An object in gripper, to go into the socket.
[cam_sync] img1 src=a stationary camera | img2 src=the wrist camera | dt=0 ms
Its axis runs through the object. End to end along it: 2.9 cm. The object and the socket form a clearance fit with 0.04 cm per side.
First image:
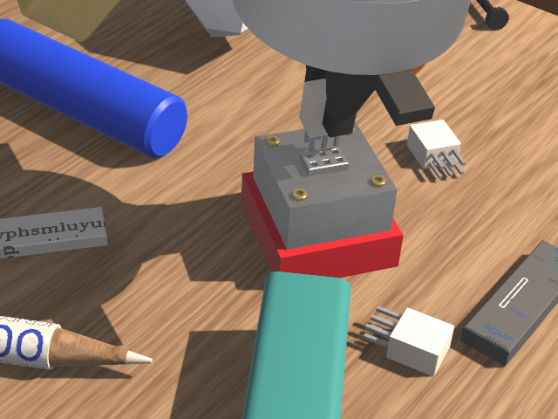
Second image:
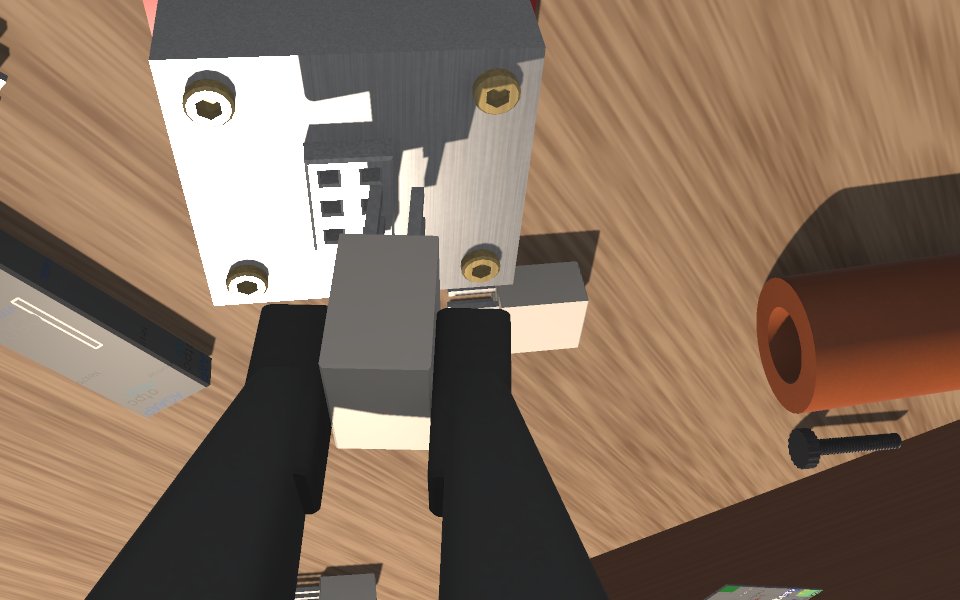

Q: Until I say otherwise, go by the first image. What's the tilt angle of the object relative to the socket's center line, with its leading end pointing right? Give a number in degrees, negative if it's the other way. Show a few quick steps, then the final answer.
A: Leading end at (321, 143)
10 mm back along its center line: (324, 124)
If it were straight, that would be at (322, 121)
The difference has a component of 1.8 px right
At about 2.68 px/mm, that's 1.8 / 2.68 = 0.7 mm
Its tail end leans asin(0.7 / 10) = 4° that way, so its leading end points left
So: -4

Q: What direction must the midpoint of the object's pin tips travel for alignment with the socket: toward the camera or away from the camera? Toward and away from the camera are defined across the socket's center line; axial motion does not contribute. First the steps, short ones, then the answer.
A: The first image: leading end at (321, 143), socket at (324, 157)
The second image: leading end at (399, 220), socket at (352, 207)
Let g be the gap along the axis, d the offset away from the first image's camera, and s the offset to the right in the first image
s ≈ -1.8 mm
In the first image it looks 5.2 mm out along the axis: 0.79 g + 0.61 d = 5.2
In the second image it looks 5.8 mm across the axis (right is positive): 0.92 d - 0.39 s = 5.8
Solving: g = 2.3 mm, d = 5.5 mm
So: toward

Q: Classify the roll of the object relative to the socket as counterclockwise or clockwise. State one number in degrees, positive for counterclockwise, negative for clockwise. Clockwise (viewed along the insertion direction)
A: 2

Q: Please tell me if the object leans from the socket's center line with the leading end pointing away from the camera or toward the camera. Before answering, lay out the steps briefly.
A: If it were straight, the object would be seen about 53° from end-on
It's seen about 45° from end-on
Its tail end leans 53 - 45 = 8° toward the camera, so its leading end points away from the camera
So: away
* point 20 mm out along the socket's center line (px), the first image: (328, 114)
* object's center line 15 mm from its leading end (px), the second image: (390, 312)
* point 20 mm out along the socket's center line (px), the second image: (362, 330)
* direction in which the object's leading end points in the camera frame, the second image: [0.01, -0.77, 0.64]
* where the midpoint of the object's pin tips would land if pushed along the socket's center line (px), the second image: (397, 207)
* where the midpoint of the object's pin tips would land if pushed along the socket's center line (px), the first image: (320, 148)

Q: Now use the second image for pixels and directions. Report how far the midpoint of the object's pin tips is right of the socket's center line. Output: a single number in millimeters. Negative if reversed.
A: 5.8

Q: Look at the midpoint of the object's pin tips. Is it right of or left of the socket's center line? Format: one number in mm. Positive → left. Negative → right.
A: -5.8
